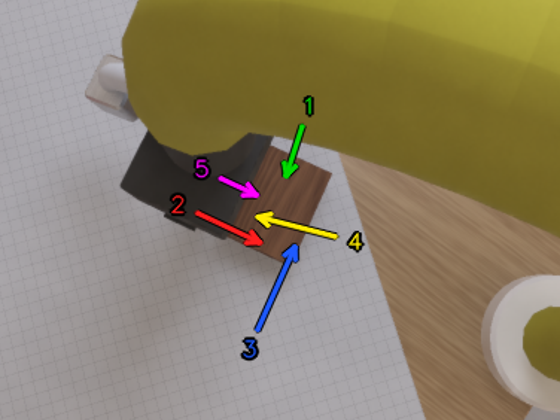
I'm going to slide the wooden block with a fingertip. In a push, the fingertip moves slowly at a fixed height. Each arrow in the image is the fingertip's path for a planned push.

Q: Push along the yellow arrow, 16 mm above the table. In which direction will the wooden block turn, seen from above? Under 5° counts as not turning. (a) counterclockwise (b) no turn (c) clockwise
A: c

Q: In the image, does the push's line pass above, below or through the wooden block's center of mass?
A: Below it

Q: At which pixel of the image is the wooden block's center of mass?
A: (276, 205)

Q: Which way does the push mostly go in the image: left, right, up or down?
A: left

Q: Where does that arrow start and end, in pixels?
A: From (335, 236) to (258, 216)
